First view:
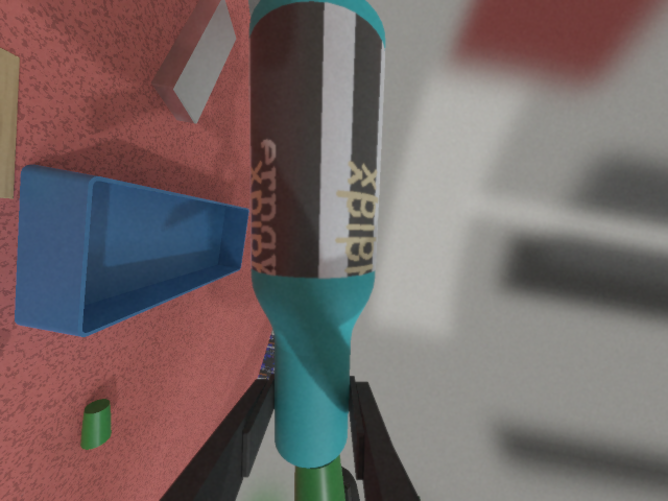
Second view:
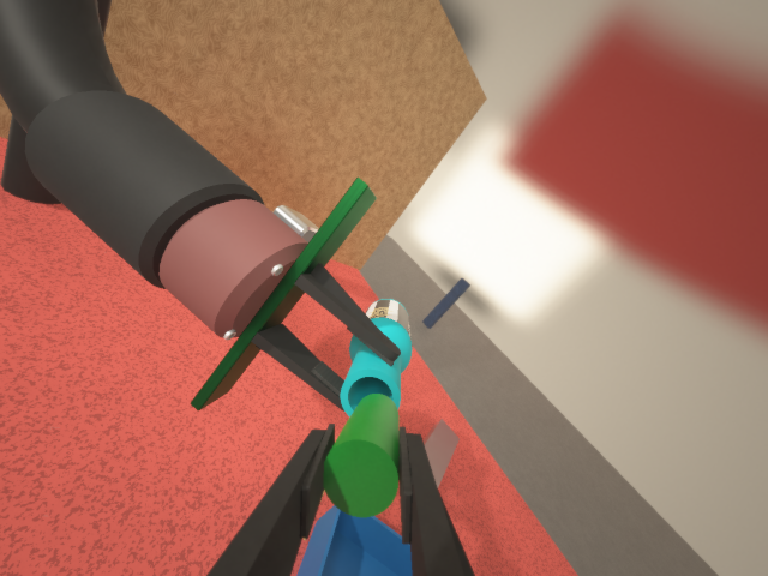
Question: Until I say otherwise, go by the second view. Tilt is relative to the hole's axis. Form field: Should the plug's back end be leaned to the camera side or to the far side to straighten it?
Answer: The back end should be leaned 7.5° to the far side.
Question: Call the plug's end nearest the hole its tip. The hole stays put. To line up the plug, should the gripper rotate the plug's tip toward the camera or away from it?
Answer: Rotate the tip 7.5° toward the camera.
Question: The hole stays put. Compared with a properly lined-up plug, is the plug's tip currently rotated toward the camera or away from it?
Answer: The tip is rotated 7.5° away from the camera.
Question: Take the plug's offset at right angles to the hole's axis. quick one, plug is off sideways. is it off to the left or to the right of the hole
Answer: to the right
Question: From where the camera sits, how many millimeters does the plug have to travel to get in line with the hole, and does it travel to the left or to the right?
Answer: 3.8 mm, to the left
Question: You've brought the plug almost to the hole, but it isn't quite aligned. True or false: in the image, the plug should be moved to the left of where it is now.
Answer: True
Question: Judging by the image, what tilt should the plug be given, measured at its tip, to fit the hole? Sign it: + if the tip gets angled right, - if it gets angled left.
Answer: -3.7°
